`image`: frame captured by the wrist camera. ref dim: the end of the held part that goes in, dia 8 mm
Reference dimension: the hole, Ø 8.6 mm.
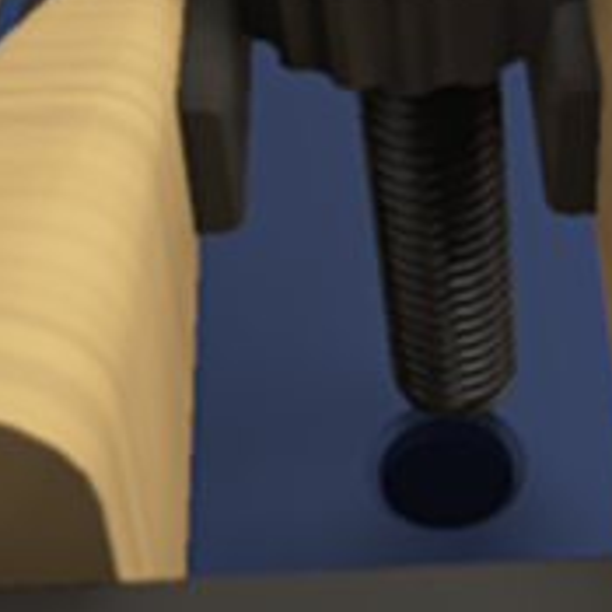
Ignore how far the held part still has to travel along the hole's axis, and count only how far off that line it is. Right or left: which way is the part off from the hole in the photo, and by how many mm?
Right, 1.0 mm

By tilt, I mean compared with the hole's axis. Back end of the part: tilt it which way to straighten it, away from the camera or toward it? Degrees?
Away from the camera, 2°

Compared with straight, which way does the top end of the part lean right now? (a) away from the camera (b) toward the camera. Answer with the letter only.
b

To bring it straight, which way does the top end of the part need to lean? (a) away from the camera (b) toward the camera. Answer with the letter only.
a

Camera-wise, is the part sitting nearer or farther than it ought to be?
farther

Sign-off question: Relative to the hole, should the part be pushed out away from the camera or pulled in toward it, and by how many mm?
In toward the camera, 3.3 mm

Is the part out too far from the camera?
Yes
